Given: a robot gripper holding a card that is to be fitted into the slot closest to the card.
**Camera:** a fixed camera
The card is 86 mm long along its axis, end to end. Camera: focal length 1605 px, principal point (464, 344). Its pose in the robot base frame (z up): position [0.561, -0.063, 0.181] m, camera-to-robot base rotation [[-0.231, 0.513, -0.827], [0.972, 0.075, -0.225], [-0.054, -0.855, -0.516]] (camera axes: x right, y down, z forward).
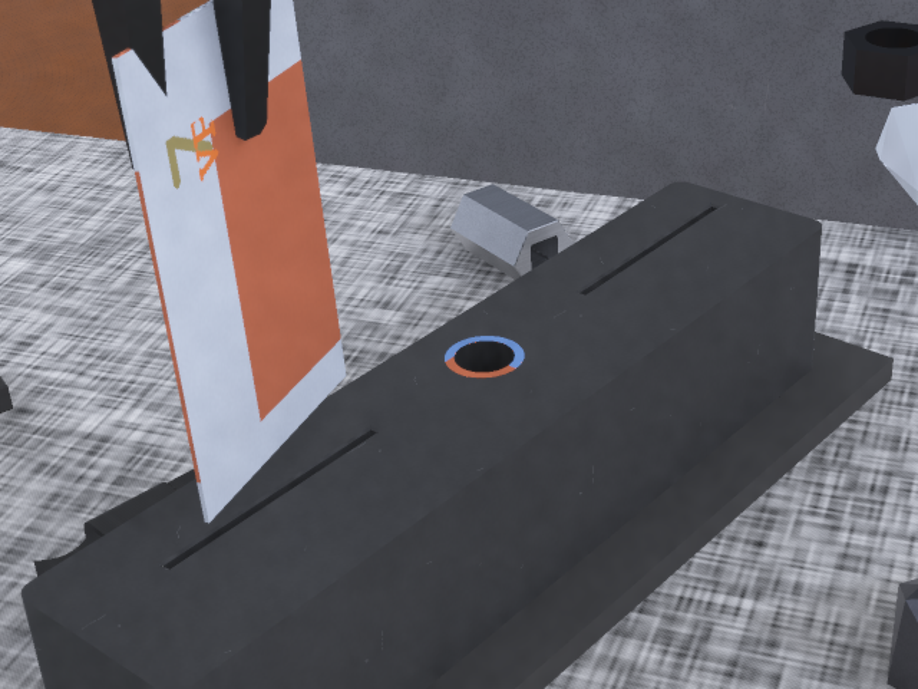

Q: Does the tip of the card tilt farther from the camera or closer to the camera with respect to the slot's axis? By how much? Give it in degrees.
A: Closer, 3 degrees

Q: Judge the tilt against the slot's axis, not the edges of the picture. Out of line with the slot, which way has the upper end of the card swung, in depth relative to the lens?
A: Away from the lens

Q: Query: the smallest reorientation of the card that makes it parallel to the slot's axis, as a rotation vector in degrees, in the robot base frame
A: [-3, 2, 0]

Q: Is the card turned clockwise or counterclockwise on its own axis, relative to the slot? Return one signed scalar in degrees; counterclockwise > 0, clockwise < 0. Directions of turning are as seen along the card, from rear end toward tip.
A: 18

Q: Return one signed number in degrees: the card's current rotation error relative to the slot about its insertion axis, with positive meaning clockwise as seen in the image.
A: -18

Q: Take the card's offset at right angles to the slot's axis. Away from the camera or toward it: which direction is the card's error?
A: Away from the camera.

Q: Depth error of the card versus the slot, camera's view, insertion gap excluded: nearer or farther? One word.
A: farther

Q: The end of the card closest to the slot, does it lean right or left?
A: It leans right.

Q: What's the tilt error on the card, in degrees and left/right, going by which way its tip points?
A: 2° right

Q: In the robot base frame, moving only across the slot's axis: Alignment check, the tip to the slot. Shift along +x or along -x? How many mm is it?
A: +x, 2 mm

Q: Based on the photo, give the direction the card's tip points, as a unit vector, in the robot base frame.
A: [0.04, 0.04, -1.00]

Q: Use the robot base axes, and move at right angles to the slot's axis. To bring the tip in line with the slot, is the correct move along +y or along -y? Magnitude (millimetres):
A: -y, 1 mm

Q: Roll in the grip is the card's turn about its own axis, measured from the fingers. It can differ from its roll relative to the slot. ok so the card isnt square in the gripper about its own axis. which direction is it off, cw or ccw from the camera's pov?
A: ccw

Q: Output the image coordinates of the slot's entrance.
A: (275, 493)

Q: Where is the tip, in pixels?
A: (280, 444)

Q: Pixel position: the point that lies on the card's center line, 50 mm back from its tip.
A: (239, 203)

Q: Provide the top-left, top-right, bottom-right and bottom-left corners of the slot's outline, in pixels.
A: (164, 562), (368, 428), (375, 431), (171, 566)

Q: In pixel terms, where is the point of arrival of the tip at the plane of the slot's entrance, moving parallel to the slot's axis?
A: (286, 487)

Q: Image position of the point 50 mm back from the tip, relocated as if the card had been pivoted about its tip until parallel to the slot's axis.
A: (248, 208)
